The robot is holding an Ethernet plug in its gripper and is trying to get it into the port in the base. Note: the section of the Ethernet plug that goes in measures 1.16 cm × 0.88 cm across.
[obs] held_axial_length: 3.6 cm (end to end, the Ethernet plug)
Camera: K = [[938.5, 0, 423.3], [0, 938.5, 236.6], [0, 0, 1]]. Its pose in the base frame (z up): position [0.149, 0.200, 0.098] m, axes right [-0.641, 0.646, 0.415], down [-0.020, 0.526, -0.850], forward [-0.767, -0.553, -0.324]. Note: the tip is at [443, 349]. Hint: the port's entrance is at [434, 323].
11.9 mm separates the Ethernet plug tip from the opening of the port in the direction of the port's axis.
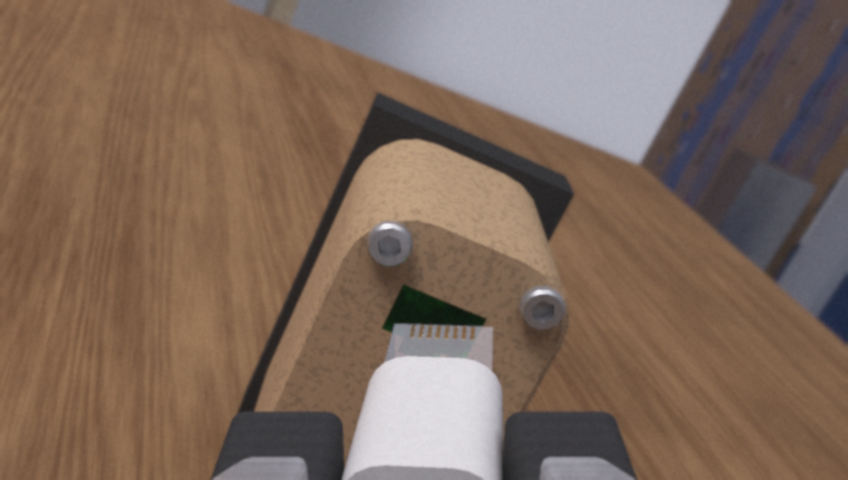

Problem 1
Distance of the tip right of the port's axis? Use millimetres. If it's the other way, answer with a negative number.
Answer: 1.1

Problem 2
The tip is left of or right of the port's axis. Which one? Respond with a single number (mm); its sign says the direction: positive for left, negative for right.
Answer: -1.1

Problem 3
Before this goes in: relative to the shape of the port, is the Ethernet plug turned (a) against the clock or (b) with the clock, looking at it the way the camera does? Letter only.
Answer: a

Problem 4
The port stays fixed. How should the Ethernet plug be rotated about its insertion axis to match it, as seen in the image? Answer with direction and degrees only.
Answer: clockwise 24 degrees

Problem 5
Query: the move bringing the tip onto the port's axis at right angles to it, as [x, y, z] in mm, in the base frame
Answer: [0.0, 0.0, -2.5]

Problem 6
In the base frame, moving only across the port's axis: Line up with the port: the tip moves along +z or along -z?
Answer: -z

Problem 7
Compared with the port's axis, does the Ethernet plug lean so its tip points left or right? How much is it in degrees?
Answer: 4 degrees right

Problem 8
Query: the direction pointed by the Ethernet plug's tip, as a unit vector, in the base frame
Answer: [-0.77, -0.64, -0.01]

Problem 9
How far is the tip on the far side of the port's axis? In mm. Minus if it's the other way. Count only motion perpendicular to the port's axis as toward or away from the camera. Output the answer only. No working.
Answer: -2.3

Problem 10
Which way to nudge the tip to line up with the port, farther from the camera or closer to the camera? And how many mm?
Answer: 2.3 mm farther

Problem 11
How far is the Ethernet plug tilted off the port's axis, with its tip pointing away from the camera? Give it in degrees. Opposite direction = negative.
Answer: 3

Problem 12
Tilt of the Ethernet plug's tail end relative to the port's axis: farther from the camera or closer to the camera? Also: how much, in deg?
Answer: 3 degrees closer

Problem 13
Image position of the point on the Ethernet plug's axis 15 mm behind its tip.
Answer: [435, 411]

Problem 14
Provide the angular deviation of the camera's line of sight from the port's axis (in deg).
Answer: 26

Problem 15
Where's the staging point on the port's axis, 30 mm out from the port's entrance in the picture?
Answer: [437, 453]

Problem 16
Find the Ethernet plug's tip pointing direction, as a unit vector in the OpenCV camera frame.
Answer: [0.08, -0.32, 0.95]

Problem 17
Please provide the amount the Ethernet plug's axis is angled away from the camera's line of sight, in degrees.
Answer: 25

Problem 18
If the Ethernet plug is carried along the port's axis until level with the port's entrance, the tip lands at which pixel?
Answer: [441, 307]

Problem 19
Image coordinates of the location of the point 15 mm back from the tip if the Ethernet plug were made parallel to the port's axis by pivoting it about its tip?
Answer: [446, 417]
